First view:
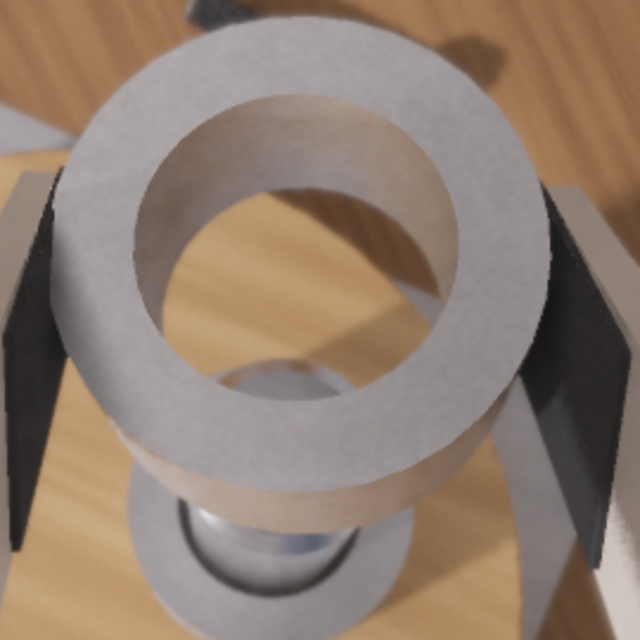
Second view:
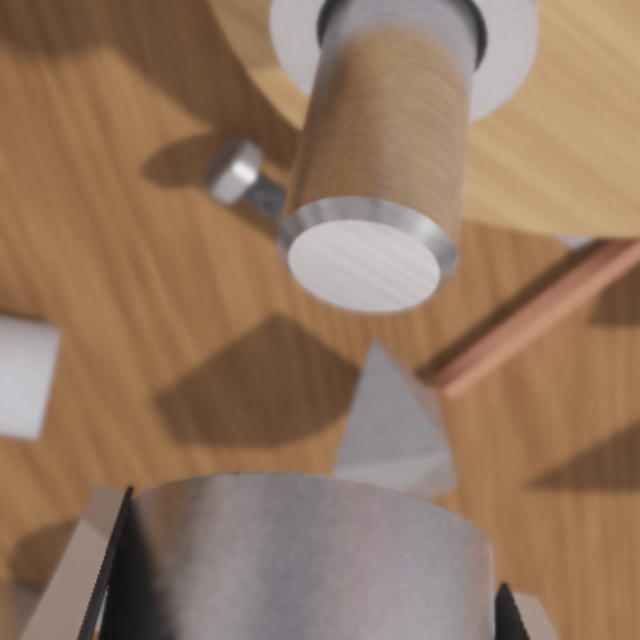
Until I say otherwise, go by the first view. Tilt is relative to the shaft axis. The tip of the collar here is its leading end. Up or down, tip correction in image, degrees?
Up 2°
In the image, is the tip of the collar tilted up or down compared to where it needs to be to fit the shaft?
down
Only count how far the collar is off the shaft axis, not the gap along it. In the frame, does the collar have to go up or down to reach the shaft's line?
It has to go down in the frame.
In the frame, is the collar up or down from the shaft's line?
It's up from the line in the frame.
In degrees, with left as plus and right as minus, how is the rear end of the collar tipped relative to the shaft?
+5°
